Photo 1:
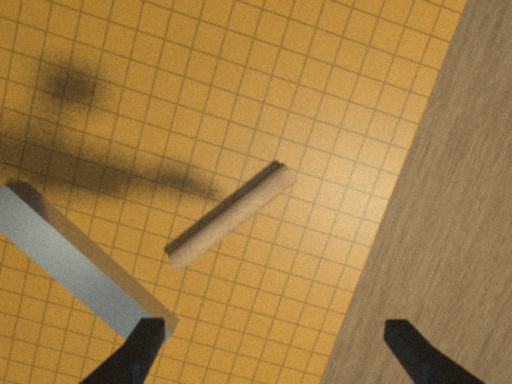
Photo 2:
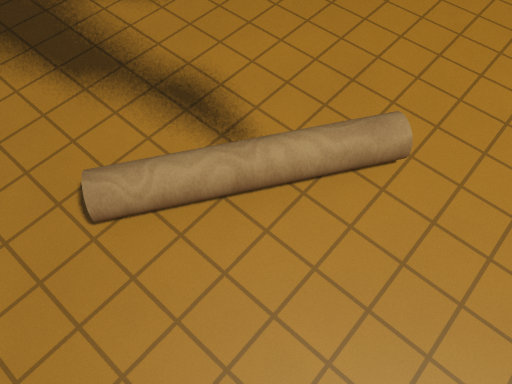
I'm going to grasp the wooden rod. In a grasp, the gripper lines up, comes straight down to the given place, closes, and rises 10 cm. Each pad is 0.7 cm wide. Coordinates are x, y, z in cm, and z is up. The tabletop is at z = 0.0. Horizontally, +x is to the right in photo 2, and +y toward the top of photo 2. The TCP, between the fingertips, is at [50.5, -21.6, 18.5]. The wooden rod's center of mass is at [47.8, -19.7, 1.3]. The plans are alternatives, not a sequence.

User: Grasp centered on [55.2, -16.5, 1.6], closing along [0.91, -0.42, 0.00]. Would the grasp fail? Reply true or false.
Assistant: true

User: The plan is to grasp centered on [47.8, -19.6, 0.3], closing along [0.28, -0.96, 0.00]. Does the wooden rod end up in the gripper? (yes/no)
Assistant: yes

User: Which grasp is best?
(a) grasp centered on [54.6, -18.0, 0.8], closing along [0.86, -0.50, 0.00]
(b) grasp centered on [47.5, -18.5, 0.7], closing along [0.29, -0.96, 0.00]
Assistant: (b)
